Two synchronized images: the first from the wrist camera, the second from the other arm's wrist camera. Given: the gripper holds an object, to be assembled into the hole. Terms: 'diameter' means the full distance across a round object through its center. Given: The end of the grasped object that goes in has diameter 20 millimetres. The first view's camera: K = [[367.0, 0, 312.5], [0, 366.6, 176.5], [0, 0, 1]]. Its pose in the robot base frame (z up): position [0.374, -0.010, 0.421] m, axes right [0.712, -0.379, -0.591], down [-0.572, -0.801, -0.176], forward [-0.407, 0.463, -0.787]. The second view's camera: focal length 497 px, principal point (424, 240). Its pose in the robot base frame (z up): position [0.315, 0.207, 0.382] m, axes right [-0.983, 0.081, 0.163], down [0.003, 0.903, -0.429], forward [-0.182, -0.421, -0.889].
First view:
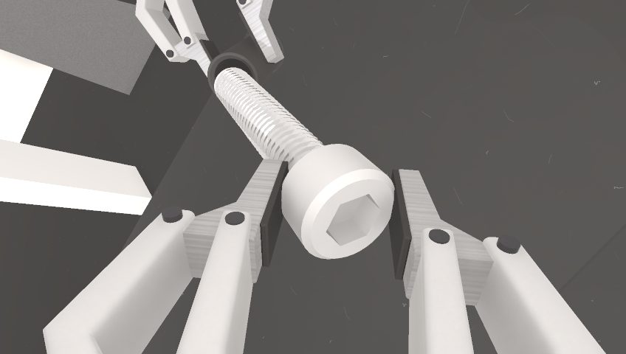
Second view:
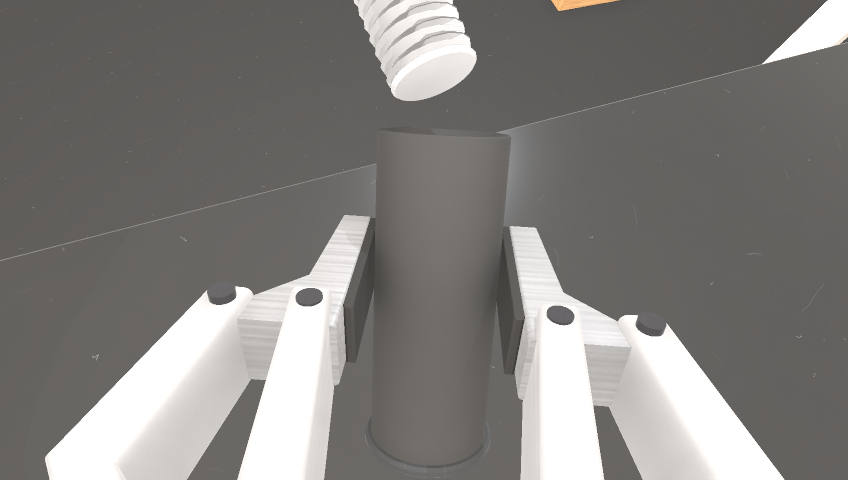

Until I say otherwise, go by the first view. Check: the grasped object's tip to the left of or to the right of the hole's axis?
right
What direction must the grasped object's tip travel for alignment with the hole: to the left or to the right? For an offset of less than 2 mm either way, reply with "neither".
left
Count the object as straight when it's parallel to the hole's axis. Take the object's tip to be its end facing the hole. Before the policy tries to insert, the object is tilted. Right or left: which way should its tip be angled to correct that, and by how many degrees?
Right, 32 degrees
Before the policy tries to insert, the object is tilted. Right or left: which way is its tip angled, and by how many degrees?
Left, 32 degrees
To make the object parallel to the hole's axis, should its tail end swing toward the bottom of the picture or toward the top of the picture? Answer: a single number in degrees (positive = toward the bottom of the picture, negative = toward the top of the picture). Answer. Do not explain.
-4
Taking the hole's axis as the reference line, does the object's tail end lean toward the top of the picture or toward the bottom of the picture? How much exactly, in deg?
down, 4°
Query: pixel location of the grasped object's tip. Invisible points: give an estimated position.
(232, 85)
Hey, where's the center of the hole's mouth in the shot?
(232, 79)
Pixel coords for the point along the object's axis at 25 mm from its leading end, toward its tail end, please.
(247, 102)
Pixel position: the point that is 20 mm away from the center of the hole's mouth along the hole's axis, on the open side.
(220, 89)
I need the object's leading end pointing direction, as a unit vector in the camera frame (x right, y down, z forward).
[-0.45, -0.50, 0.74]
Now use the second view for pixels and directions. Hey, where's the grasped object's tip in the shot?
(435, 78)
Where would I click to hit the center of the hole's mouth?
(444, 131)
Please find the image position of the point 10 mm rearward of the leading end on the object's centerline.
(418, 36)
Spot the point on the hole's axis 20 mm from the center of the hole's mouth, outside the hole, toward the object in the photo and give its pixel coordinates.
(449, 30)
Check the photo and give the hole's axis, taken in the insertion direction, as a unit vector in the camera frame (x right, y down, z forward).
[-0.05, 0.96, 0.26]
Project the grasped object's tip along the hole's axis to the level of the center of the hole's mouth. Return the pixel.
(432, 130)
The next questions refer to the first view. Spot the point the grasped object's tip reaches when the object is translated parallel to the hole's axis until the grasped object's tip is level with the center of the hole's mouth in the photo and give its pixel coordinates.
(238, 80)
